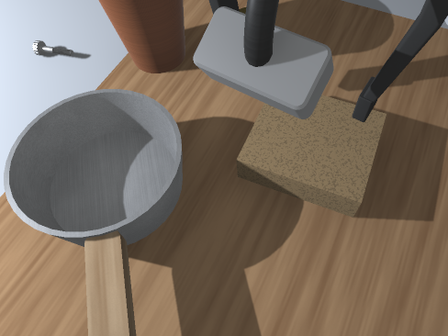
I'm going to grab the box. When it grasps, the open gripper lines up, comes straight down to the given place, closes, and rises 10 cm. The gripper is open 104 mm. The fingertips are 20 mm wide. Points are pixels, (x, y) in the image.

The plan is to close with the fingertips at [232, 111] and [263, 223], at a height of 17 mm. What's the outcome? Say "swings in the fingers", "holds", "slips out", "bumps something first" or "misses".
slips out
